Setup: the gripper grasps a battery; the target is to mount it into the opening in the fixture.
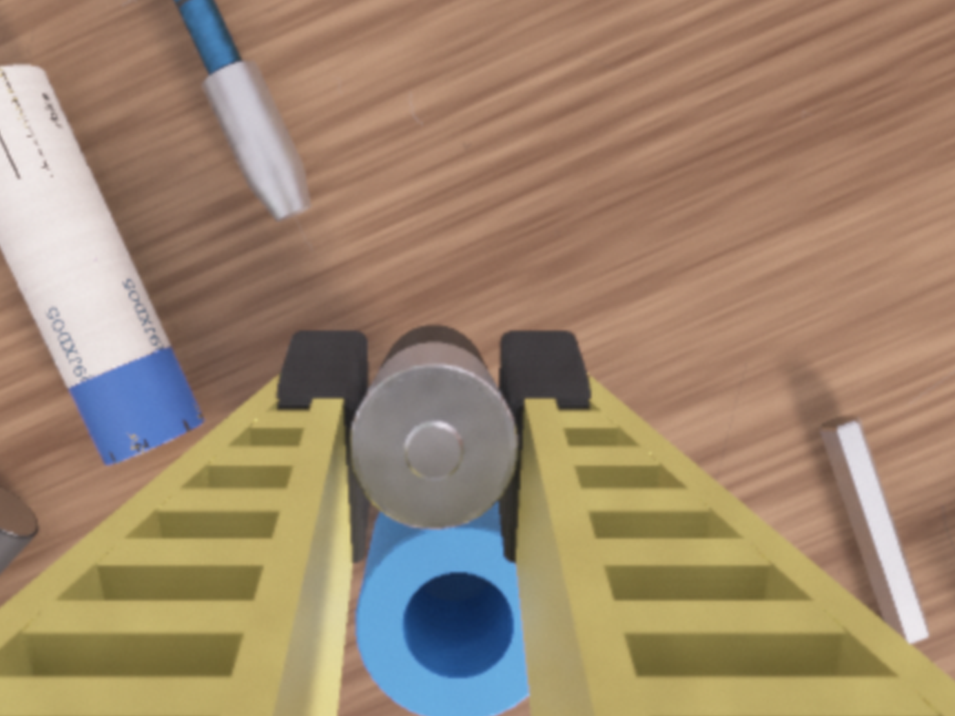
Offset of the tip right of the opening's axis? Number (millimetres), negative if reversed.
-2
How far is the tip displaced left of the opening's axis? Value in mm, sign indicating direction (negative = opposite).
2
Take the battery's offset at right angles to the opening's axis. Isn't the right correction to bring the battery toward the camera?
No
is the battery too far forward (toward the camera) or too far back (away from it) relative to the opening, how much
too far forward, 37 mm
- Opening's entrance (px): x=458, y=625
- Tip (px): x=433, y=375
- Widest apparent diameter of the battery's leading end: 103 px
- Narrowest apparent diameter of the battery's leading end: 101 px
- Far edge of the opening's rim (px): x=460, y=678
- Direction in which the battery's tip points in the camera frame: [0.00, -0.13, 0.99]
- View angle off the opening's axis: 23 degrees
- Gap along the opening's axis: 1 mm
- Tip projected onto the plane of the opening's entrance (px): x=433, y=374
